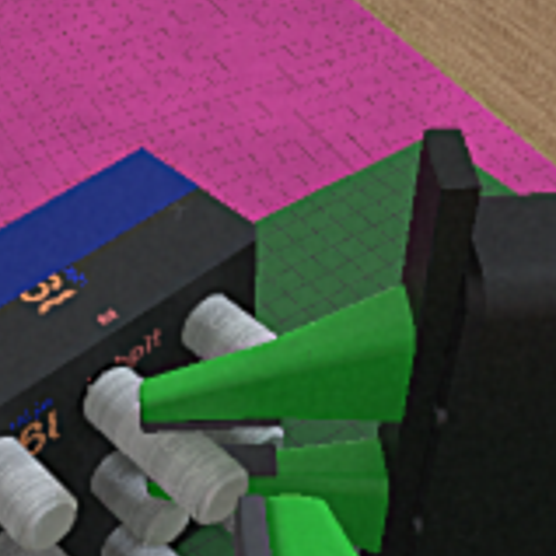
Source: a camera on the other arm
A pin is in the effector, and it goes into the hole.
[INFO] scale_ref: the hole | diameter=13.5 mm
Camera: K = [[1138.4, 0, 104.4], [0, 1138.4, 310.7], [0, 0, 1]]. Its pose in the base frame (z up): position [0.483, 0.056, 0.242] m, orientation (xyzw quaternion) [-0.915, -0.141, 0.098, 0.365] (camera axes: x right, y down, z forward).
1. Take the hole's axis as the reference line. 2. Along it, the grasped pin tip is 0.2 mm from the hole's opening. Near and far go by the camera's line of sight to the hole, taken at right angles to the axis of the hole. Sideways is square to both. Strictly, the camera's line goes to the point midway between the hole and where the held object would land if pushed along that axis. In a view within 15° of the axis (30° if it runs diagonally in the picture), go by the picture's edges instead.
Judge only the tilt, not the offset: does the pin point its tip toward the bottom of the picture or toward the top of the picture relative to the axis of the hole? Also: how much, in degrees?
0°
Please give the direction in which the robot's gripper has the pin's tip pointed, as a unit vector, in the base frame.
[-0.85, 0.53, 0.00]
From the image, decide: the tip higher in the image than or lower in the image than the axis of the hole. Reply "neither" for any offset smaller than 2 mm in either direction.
neither
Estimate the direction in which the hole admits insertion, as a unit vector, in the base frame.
[-0.85, 0.52, 0.00]
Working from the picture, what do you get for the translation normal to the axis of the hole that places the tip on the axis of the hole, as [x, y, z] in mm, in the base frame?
[0.0, 0.0, 0.0]
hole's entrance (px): (104, 390)
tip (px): (105, 390)
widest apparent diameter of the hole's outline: 66 px
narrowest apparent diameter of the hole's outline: 35 px
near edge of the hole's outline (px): (91, 378)
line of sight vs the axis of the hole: 57°
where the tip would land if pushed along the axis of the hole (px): (104, 390)
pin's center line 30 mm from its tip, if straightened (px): (205, 480)
